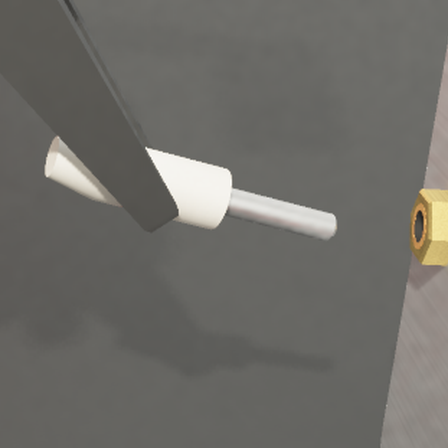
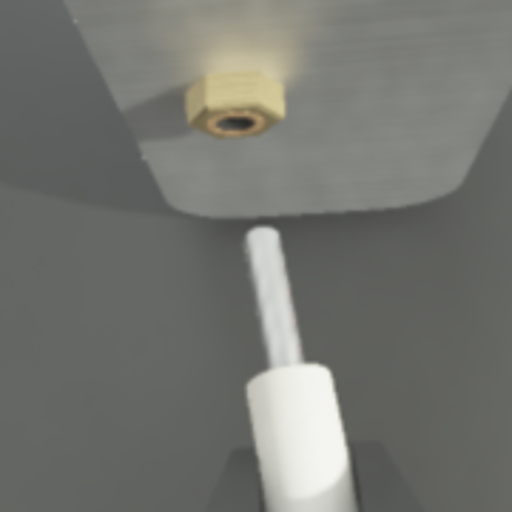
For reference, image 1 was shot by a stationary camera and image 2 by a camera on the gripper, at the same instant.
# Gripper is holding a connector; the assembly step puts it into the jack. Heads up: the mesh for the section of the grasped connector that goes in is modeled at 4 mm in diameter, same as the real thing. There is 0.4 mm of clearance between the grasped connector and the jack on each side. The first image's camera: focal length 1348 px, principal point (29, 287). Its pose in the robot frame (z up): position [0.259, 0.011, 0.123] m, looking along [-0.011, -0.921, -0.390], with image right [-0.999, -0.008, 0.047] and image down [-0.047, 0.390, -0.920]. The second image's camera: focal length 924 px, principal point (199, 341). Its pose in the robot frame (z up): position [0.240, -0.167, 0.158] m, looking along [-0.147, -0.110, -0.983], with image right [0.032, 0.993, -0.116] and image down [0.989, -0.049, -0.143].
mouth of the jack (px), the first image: (419, 226)
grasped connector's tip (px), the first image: (332, 228)
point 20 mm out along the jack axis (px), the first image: (282, 219)
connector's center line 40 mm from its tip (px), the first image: (71, 161)
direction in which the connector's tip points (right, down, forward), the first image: [0.95, 0.22, 0.23]
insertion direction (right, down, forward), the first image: [1.00, 0.05, 0.01]
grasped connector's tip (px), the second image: (259, 233)
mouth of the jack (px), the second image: (235, 123)
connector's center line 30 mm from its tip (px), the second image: (309, 493)
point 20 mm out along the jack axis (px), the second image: (242, 295)
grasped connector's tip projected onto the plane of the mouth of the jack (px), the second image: (255, 122)
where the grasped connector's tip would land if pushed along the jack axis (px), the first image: (422, 232)
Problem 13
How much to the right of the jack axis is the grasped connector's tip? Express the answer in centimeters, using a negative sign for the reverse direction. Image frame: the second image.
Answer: 0.22
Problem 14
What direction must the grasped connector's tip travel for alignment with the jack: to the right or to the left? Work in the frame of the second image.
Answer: left
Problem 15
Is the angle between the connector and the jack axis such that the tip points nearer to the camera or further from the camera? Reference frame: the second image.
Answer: further
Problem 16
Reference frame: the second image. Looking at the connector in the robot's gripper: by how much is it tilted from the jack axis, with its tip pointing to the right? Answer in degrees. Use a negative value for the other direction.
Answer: -7.1
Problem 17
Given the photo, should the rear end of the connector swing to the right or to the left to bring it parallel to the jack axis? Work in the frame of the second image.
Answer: left
